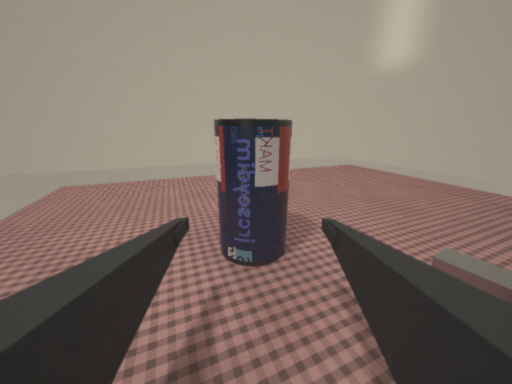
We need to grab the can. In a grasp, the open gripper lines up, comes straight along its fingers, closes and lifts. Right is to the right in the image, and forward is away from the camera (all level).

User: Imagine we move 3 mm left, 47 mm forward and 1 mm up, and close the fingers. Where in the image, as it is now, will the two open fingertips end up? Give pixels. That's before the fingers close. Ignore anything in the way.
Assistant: [202, 196] and [300, 197]

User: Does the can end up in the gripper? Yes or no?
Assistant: No
